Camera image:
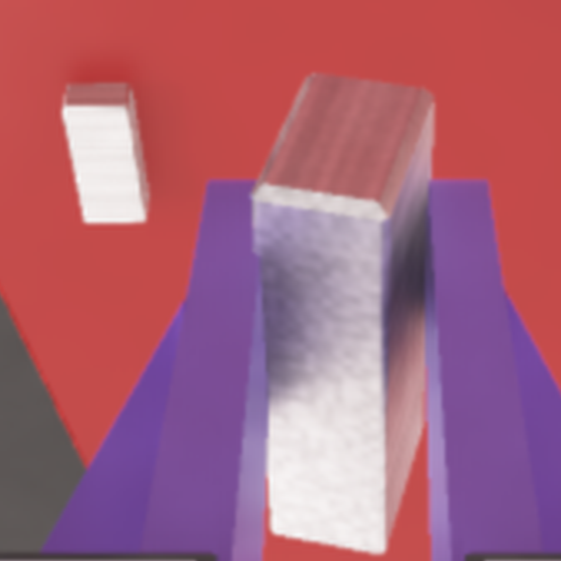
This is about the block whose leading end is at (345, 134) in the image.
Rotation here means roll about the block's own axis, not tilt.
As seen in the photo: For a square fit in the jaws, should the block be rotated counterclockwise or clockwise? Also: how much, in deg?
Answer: 14° counterclockwise

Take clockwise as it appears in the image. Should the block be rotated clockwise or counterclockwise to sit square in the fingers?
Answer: counterclockwise

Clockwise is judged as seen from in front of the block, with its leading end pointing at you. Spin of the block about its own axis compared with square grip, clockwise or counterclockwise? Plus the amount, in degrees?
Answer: 14° clockwise

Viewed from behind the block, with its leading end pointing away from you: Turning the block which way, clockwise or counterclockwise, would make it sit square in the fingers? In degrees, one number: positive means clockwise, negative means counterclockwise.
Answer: 14
